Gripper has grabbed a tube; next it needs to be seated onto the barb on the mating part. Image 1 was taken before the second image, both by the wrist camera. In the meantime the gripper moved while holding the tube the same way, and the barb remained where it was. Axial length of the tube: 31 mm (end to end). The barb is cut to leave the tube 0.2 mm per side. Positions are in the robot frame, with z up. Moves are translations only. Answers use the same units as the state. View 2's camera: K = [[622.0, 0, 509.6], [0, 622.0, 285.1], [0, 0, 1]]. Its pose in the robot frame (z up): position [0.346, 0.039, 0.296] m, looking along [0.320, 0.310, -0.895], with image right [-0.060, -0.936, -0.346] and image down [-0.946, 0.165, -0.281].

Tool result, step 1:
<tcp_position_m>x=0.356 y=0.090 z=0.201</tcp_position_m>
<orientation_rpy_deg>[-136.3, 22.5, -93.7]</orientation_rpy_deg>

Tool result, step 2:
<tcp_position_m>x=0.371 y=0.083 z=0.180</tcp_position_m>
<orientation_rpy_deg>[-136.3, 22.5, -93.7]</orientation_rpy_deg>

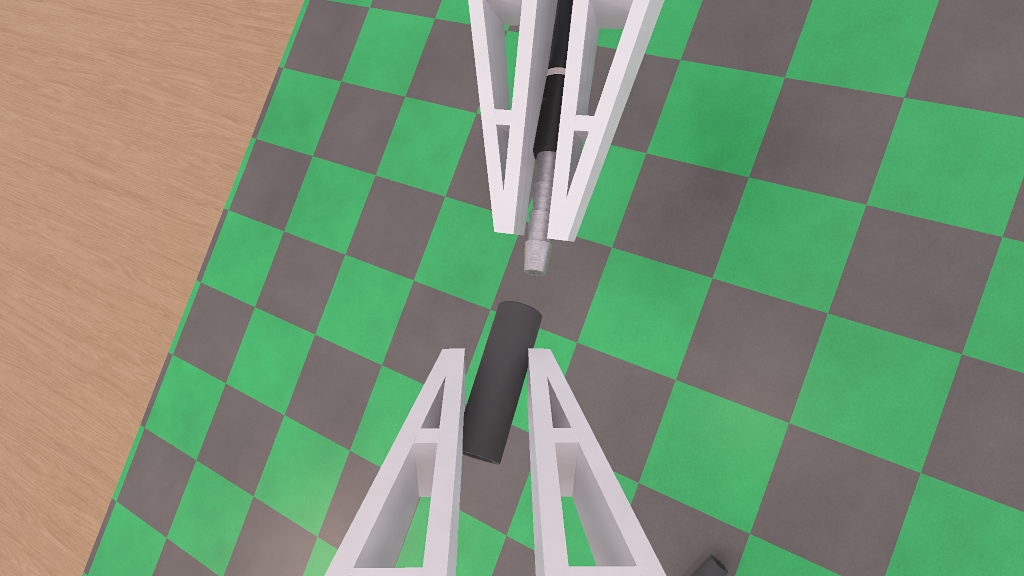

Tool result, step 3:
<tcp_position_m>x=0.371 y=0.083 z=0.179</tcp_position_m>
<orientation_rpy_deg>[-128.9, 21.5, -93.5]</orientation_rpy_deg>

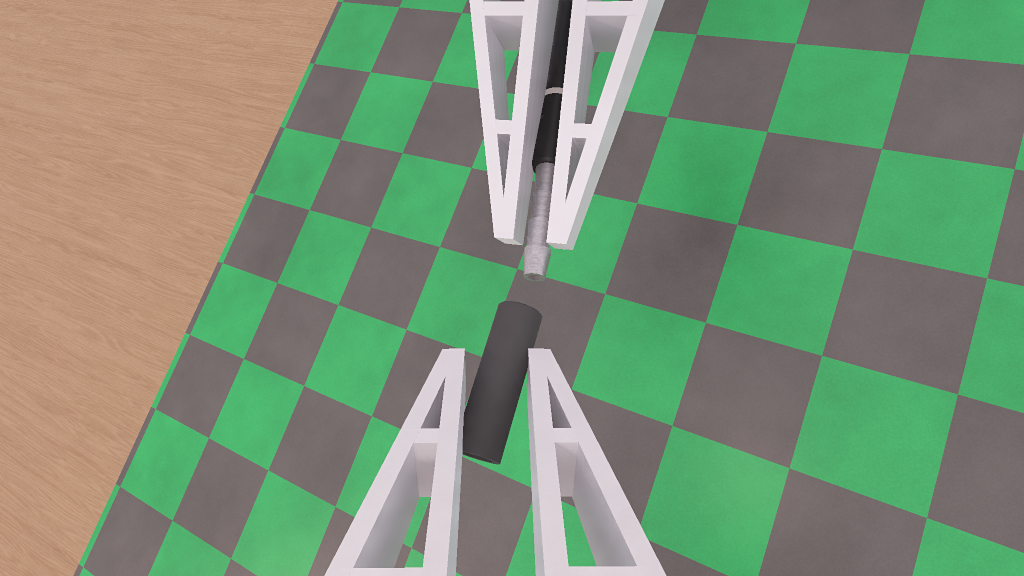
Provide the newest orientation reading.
[-128.9, 21.5, -93.5]

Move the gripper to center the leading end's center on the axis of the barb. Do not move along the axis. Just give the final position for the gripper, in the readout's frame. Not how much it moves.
x=0.370 y=0.083 z=0.173
